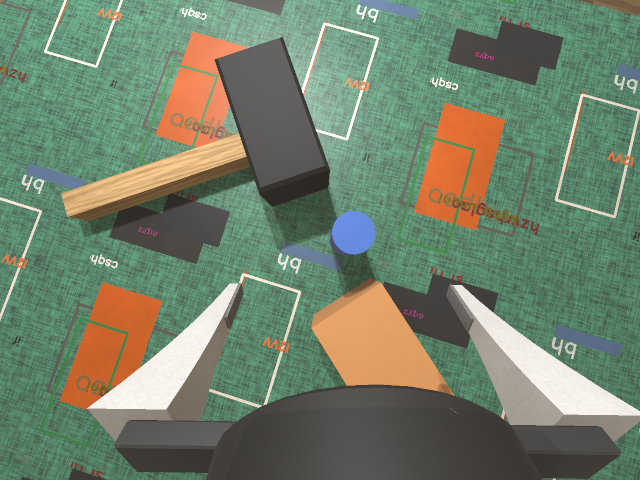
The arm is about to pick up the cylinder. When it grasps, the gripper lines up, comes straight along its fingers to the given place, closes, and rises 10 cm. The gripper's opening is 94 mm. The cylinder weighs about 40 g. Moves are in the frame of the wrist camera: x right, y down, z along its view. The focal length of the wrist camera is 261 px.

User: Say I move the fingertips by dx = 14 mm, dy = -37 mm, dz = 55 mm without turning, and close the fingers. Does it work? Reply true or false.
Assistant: false

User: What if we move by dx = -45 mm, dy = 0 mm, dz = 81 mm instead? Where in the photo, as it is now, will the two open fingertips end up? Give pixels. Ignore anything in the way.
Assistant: (215, 268) and (336, 269)

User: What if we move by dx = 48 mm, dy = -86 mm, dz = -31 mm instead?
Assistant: (354, 53) and (632, 52)

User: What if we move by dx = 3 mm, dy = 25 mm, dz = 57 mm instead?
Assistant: (271, 309) and (410, 310)

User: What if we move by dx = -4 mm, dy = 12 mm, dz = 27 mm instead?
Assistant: (249, 300) and (417, 302)
